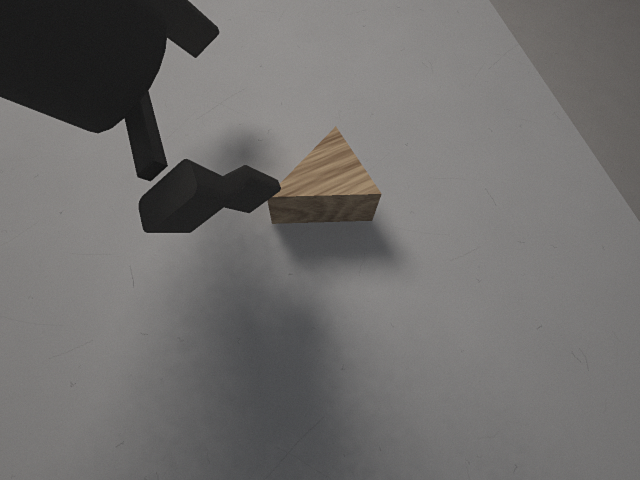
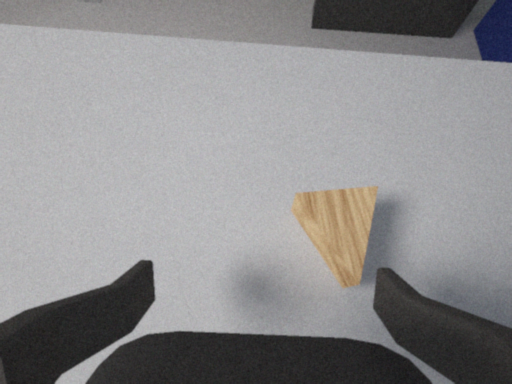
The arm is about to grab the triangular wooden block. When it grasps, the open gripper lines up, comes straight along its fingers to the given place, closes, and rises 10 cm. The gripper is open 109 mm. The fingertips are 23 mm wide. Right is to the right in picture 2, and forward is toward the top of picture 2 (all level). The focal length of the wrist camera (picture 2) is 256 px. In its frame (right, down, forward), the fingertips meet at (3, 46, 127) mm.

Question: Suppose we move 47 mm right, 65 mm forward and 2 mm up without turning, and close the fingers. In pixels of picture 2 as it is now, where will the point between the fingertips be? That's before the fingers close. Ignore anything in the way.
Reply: (342, 167)

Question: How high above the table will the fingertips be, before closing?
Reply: 46 mm

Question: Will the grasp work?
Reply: No

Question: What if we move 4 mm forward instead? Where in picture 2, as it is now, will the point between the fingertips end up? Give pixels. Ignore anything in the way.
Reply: (262, 277)

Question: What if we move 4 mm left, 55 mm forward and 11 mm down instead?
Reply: (256, 193)

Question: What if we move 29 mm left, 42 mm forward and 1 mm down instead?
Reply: (210, 207)

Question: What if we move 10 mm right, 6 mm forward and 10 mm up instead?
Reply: (285, 269)

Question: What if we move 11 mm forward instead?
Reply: (262, 263)

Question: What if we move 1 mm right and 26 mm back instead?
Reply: (265, 345)
